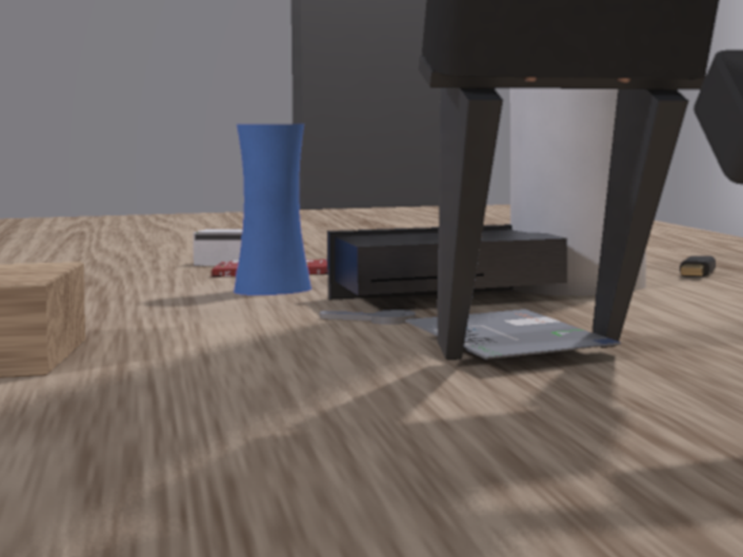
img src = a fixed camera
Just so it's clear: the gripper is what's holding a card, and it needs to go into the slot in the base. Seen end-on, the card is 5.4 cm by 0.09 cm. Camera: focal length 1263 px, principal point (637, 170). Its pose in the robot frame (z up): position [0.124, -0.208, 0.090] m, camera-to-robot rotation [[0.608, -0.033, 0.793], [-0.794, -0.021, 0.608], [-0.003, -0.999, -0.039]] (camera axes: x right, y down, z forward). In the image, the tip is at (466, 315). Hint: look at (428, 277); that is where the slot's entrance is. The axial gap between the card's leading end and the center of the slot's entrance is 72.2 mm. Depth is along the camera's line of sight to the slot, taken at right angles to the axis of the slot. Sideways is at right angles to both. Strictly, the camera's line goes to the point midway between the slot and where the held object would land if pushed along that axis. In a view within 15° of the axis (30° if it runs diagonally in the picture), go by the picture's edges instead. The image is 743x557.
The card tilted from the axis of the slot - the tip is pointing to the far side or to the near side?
near side

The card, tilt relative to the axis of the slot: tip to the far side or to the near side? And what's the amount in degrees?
5.6 deg to the near side

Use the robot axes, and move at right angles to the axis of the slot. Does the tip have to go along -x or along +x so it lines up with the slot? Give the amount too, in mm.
1.8 mm +x

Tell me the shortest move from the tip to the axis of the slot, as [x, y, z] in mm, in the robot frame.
[1.8, -1.0, 7.8]

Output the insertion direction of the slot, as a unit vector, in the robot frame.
[0.48, 0.88, 0.00]

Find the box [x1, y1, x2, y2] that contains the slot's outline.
[372, 273, 482, 282]

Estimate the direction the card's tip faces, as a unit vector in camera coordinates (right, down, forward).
[-0.49, -0.05, 0.87]

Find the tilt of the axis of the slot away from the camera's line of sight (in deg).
15.8

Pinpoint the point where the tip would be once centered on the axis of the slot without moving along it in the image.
(471, 296)
